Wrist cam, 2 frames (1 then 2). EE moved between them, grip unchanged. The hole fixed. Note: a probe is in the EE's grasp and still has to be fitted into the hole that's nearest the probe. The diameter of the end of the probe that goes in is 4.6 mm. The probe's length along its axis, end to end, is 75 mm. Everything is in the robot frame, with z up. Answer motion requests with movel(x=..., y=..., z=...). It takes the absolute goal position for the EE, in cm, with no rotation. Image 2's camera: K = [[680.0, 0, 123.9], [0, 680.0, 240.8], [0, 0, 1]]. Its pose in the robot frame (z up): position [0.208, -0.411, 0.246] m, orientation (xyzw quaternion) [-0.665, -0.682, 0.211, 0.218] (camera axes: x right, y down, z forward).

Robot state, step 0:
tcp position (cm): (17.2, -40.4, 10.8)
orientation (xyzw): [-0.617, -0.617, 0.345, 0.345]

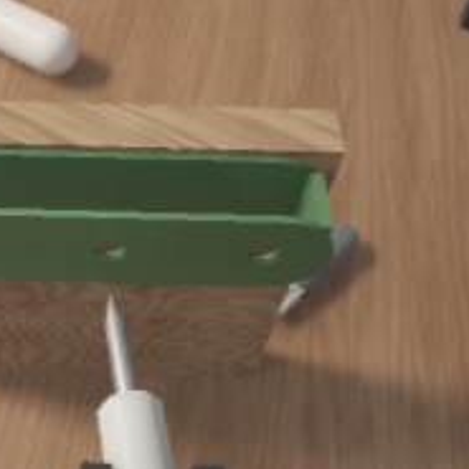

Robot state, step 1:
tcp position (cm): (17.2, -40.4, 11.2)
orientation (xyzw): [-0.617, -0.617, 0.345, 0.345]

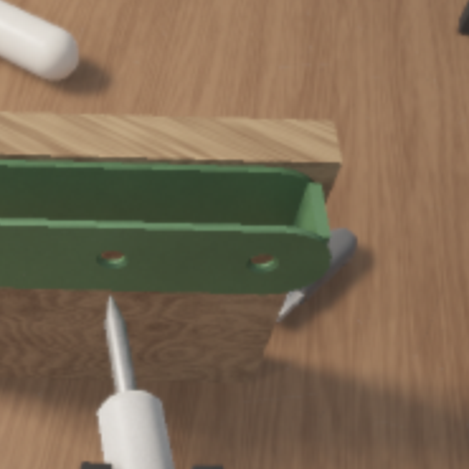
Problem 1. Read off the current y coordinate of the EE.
-40.4 cm

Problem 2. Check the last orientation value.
[-0.617, -0.617, 0.345, 0.345]

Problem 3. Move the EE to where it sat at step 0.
movel(x=17.2, y=-40.4, z=10.8)
